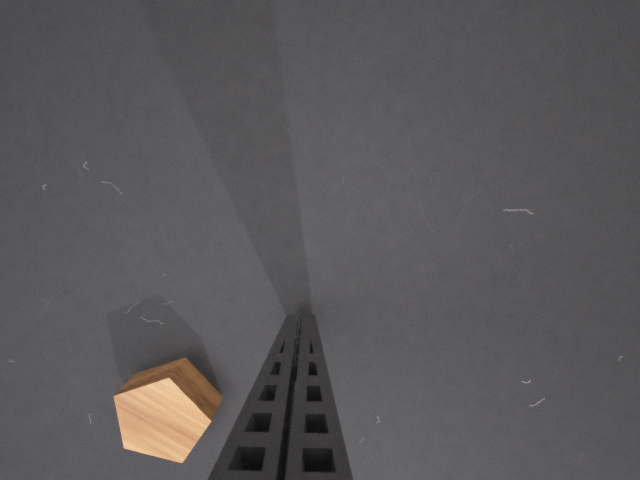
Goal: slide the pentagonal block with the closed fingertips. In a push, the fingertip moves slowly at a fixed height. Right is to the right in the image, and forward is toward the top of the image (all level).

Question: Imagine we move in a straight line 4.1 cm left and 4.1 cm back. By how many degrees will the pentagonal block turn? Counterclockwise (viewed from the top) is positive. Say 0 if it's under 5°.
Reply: -37
